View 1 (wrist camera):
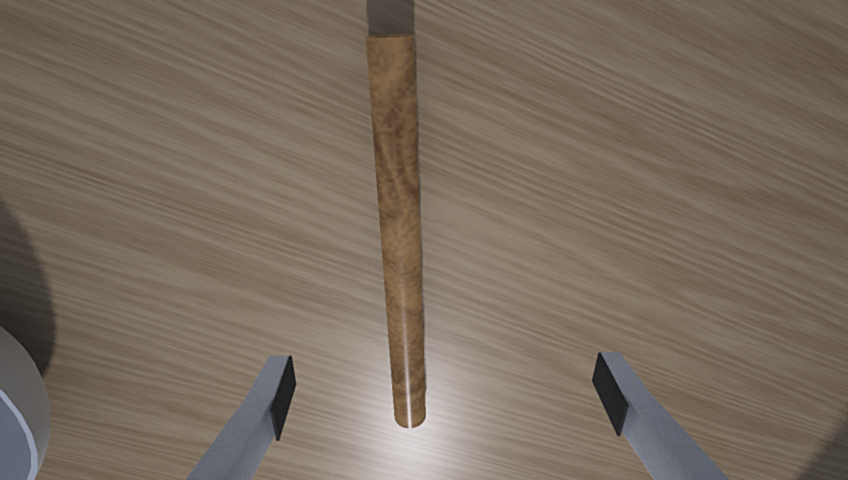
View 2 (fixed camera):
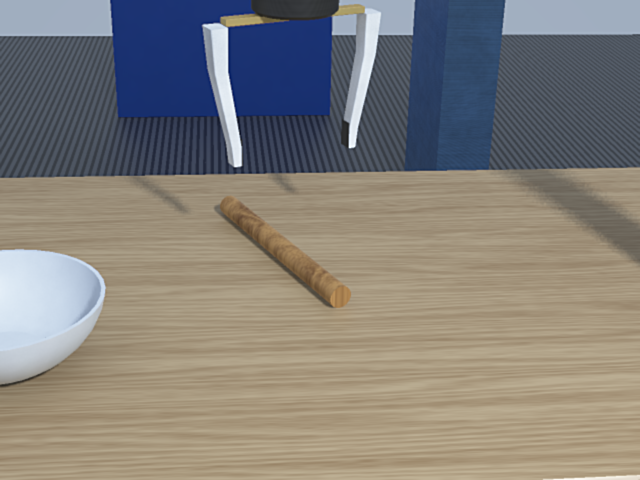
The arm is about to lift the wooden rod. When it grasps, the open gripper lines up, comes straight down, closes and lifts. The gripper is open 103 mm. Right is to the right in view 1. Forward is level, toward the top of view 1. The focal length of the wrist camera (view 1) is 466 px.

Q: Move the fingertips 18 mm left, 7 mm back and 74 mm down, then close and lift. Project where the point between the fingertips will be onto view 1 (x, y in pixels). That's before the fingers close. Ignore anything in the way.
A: [398, 272]

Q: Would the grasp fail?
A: Yes.

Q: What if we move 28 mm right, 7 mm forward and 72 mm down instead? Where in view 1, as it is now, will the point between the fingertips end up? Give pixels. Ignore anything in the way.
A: [495, 249]
